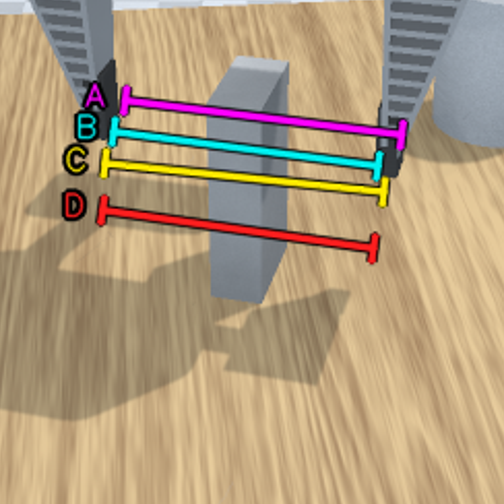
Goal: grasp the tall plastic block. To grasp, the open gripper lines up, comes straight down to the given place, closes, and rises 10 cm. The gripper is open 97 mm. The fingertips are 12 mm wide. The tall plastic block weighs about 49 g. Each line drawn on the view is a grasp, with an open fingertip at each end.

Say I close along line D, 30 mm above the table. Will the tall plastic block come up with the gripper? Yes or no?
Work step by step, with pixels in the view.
Open fingertips: (102, 210) and (373, 248)
Way in: clear.
The fingers overlap it by 48 mm from their tips.
Width at the pads: 18 mm
Once gripped, the pads press on it head-on.
Weight: about 49 g
Center of mass: (249, 180), 18 mm horizontally from the middle of where it's gripped
The pads can hold that.
Answer: Yes
